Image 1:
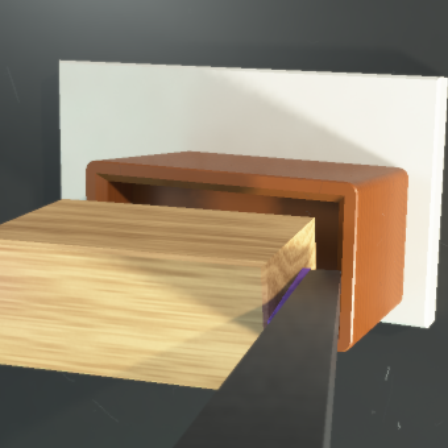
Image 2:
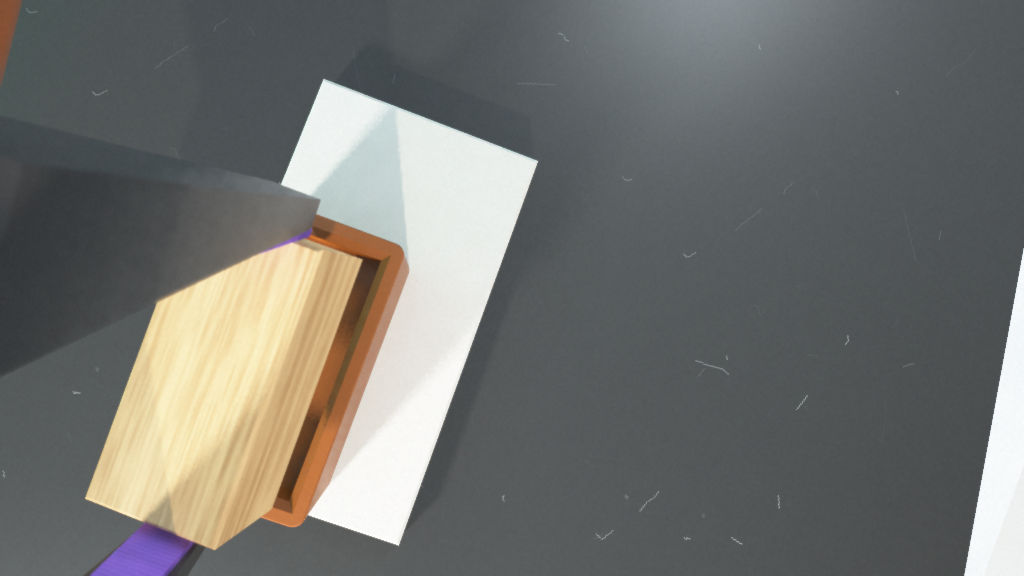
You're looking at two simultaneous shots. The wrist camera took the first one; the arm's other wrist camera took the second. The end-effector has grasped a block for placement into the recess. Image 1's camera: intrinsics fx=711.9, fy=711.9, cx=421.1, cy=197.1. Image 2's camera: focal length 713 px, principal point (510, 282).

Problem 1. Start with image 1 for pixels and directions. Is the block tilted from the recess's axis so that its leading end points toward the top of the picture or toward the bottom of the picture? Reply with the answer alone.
up

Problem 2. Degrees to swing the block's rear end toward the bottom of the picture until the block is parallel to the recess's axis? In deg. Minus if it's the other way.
-10

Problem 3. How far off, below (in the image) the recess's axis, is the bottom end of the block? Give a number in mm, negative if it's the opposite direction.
1

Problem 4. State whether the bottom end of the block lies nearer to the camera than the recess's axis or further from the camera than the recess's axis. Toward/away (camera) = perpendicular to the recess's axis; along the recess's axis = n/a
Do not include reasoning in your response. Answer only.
nearer

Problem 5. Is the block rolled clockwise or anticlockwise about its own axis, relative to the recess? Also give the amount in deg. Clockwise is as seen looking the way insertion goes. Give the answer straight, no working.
0°

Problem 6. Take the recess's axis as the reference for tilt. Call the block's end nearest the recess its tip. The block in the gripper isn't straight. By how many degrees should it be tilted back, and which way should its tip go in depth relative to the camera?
2°, tip toward the camera

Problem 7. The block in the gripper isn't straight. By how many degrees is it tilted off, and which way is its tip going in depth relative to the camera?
2°, tip away from the camera
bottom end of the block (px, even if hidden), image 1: (191, 263)
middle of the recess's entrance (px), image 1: (212, 253)
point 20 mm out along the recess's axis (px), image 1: (162, 271)
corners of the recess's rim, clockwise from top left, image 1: (102, 181), (336, 203), (331, 330), (103, 297)
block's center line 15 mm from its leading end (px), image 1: (156, 289)
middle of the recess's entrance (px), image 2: (276, 358)
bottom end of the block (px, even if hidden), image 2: (263, 363)
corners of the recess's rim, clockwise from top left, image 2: (265, 217), (380, 259), (287, 503), (166, 462)
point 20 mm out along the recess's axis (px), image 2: (255, 361)
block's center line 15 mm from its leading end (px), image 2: (234, 368)
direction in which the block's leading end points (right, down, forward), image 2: [0.06, 0.04, 1.00]
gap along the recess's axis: 11 mm
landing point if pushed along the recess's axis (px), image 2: (274, 361)
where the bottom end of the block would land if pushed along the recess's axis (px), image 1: (216, 254)
